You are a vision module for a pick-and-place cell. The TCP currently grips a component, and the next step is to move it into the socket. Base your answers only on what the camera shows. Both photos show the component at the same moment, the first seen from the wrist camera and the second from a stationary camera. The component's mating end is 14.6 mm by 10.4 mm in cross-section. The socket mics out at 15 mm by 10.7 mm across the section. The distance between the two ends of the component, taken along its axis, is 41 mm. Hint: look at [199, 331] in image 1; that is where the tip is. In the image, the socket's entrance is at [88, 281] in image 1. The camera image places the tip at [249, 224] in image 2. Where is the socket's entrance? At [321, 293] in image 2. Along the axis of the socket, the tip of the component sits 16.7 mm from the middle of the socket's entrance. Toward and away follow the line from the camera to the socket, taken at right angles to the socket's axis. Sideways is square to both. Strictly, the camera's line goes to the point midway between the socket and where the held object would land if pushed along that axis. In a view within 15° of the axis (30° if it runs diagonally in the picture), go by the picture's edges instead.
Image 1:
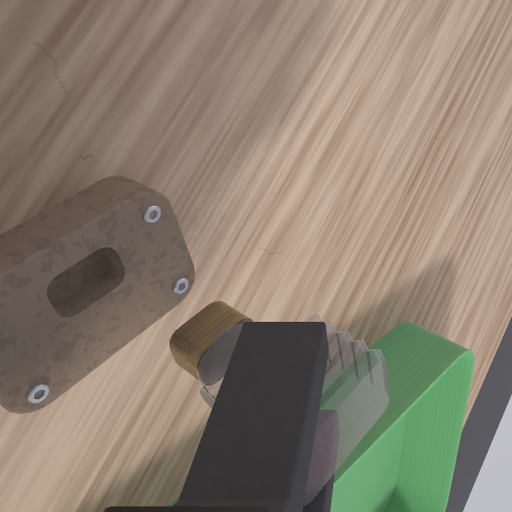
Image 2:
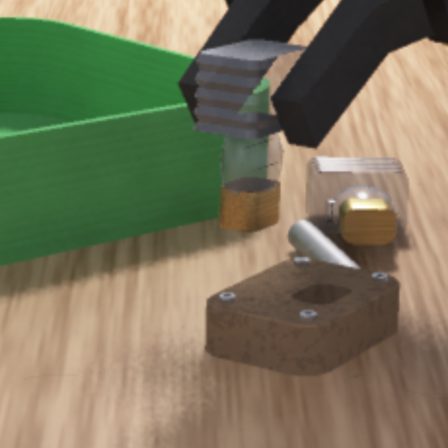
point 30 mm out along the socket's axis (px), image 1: [185, 343]
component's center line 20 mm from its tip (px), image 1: [264, 375]
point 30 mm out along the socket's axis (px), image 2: [326, 170]
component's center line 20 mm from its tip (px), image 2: [252, 140]
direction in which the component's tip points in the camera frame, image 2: [-0.04, 0.98, 0.17]
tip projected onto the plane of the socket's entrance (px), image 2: [247, 292]
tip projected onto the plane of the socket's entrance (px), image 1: [151, 302]
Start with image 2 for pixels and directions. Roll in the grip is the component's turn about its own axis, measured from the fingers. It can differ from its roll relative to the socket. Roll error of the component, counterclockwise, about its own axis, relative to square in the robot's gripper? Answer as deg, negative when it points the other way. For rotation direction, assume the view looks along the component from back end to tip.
3
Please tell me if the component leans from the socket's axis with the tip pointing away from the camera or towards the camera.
towards
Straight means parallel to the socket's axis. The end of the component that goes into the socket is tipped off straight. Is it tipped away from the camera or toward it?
toward
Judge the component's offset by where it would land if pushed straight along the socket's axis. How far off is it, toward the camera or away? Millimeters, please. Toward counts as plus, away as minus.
+0.9 mm
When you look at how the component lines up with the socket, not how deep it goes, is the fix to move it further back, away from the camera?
Yes
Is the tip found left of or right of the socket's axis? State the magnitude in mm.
left, 17.4 mm
